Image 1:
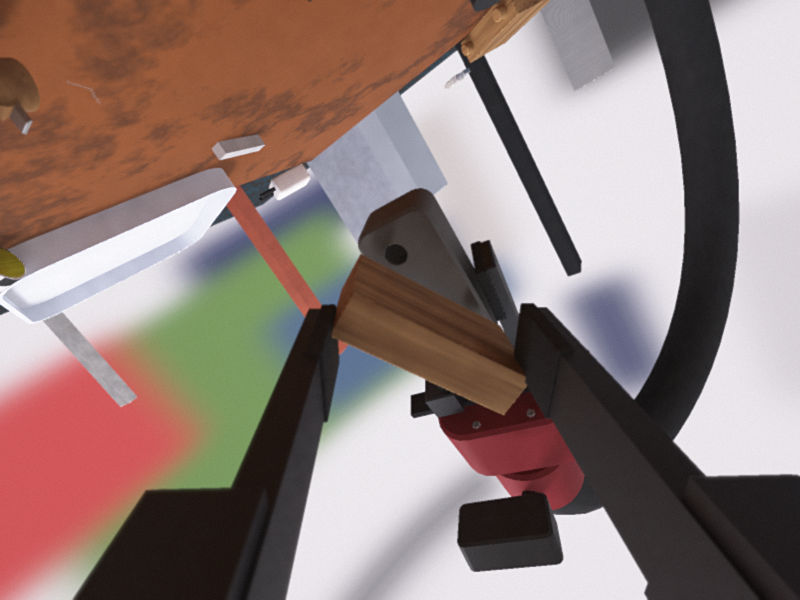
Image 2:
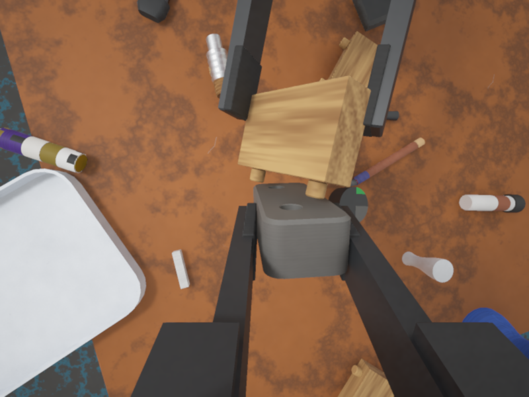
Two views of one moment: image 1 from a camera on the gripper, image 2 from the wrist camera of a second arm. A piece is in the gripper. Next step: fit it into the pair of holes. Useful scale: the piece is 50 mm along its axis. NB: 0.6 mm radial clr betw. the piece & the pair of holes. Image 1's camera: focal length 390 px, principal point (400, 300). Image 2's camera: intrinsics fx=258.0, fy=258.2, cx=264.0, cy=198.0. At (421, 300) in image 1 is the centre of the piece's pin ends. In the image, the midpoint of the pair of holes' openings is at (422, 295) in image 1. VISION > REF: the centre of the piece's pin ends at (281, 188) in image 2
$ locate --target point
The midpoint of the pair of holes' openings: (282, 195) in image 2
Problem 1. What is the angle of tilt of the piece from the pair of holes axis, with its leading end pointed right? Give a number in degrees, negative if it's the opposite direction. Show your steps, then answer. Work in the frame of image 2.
Leading end at (281, 188)
50 mm back along its center line: (302, 93)
If it were straight, that would be at (281, 88)
The difference has a component of 21.0 px right
At about 2.0 px/mm, that's 21.0 / 2.0 = 10.5 mm
Its rear end leans asin(10.5 / 50) = 12° that way, so its leading end points left
Answer: -12

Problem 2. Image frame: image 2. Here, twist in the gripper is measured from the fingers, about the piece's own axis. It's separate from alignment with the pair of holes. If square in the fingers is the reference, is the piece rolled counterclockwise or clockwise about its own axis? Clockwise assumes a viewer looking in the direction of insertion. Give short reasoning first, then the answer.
Across its leading end, its midline runs from (275, 187) to (287, 189)
Square in the fingers, that would run from (278, 188) to (284, 188)
So it's rolled about 29° clockwise
Answer: Clockwise

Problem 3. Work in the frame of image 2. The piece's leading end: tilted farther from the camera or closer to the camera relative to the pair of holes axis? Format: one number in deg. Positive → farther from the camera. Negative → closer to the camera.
-8

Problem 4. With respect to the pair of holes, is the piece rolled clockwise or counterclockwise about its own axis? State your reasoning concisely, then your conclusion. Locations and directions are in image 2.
Across its leading end, its midline runs from (275, 187) to (287, 189)
Matched to the pair of holes, that would run from (273, 186) to (289, 189)
So it's rolled about 30° counterclockwise
Answer: Counterclockwise
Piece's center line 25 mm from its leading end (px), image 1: (426, 325)
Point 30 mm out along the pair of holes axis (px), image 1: (418, 337)
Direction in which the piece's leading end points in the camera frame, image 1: [-0.04, -0.39, 0.92]
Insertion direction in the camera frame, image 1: [0.11, -0.57, 0.82]
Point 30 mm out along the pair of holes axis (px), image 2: (282, 138)
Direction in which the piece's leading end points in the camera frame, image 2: [-0.20, 0.97, 0.10]
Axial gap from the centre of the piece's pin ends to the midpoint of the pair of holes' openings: 4.0 mm
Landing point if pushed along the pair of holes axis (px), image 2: (281, 195)
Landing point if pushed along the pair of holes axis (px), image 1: (422, 295)

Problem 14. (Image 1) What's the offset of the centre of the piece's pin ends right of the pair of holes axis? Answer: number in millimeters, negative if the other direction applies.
-0.3
